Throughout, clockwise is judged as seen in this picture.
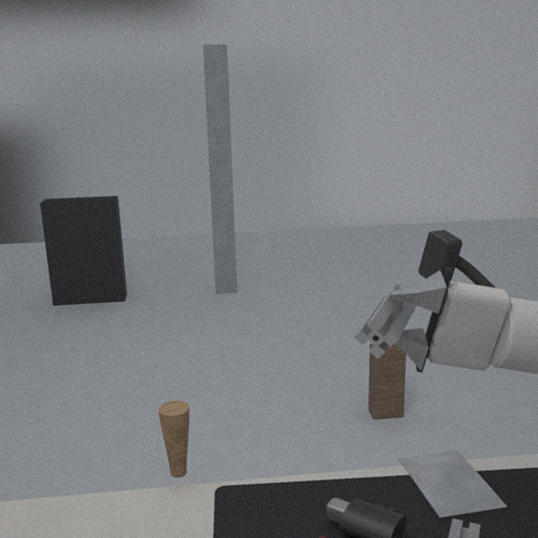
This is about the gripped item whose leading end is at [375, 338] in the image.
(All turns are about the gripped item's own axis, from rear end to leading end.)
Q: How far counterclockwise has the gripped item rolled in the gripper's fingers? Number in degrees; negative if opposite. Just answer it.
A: -27
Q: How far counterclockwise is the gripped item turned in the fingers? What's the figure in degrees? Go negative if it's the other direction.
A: -27
